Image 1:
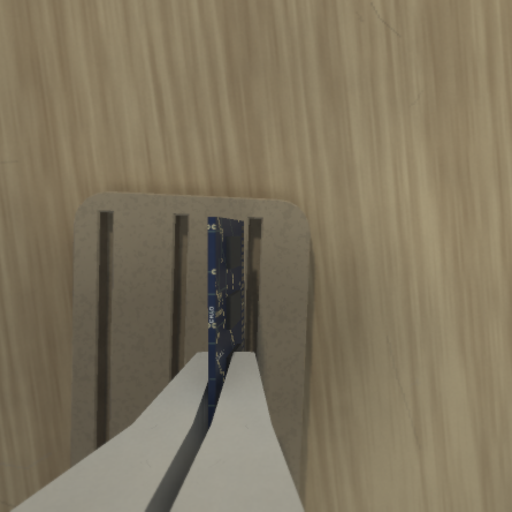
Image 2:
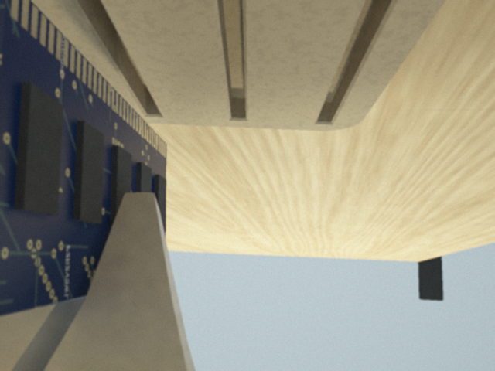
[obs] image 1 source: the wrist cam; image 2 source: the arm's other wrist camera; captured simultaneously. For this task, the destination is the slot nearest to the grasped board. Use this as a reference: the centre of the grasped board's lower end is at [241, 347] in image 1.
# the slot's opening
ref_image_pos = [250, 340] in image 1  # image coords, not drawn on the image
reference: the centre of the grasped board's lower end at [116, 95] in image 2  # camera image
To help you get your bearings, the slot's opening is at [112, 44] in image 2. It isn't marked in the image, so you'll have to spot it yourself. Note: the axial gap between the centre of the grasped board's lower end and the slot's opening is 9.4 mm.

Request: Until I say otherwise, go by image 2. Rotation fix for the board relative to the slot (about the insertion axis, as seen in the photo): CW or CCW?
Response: CW
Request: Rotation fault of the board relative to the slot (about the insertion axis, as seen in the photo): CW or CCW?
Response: CCW
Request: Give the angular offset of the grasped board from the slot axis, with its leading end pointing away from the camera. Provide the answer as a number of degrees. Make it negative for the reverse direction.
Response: -2
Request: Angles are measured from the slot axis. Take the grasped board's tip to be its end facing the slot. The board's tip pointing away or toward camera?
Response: toward
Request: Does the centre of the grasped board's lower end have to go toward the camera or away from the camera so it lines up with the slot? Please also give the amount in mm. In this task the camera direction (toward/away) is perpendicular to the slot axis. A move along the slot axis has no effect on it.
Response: 0 mm
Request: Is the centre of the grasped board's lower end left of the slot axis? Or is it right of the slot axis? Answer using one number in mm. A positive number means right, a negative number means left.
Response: 2
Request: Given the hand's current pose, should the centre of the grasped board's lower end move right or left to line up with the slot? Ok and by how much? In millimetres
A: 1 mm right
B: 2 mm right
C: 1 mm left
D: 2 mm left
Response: D
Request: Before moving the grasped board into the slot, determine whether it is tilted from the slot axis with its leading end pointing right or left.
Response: Left
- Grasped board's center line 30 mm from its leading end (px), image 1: [215, 382]
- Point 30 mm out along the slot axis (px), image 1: [238, 377]
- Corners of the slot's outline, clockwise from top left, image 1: [248, 218], [261, 219], [252, 457], [240, 457]
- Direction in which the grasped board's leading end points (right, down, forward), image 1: [0.00, 0.00, 1.00]
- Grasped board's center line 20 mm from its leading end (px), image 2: [113, 208]
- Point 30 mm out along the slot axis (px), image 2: [91, 209]
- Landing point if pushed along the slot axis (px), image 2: [122, 46]
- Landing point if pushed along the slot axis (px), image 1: [245, 338]
